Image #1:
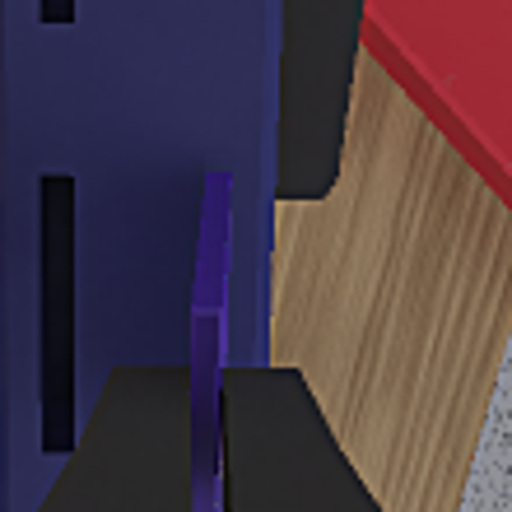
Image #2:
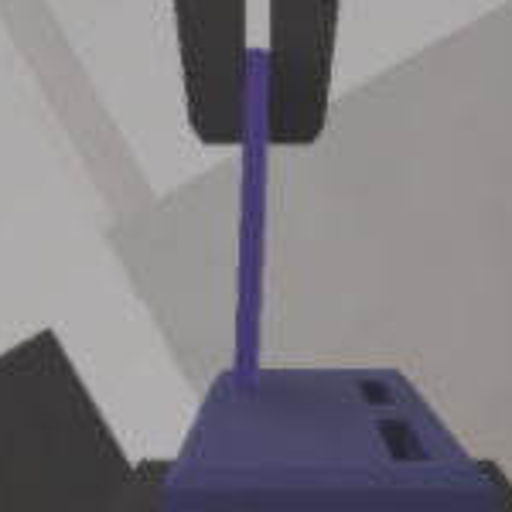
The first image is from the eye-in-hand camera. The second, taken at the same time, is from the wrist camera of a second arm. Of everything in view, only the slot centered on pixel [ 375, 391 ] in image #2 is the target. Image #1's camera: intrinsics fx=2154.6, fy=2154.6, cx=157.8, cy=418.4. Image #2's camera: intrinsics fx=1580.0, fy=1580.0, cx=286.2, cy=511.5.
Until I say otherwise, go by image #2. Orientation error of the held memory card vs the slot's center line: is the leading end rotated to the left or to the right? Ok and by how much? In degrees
2 deg left
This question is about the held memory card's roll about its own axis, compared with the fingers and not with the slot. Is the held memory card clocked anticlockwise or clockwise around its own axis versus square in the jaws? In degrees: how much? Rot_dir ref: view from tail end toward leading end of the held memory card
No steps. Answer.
0 deg
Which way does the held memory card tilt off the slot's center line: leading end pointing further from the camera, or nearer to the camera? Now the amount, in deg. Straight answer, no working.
3 deg nearer
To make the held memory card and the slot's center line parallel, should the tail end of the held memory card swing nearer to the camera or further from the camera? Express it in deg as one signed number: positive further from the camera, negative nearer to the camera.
-3
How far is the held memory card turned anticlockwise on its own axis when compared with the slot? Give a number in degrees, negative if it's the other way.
0
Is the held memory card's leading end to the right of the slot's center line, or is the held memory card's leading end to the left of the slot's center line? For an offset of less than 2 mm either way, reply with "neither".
left
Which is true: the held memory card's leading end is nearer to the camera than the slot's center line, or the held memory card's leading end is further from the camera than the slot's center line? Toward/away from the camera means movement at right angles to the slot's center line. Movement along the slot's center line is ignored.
nearer
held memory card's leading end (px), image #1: (215, 308)
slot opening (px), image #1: (57, 318)
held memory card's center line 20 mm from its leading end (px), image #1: (208, 402)
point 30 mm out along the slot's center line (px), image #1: (35, 447)
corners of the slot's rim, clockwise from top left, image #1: (39, 175), (74, 175), (74, 454), (40, 453)
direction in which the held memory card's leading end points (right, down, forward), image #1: [0.05, -0.40, 0.91]
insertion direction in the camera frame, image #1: [0.01, -0.35, 0.93]
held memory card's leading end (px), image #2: (247, 384)
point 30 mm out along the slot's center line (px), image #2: (378, 95)
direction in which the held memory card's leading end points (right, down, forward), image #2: [-0.04, 0.99, 0.12]
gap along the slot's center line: 0.8 mm
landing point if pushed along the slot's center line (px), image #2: (247, 392)
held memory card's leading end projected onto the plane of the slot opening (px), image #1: (215, 305)
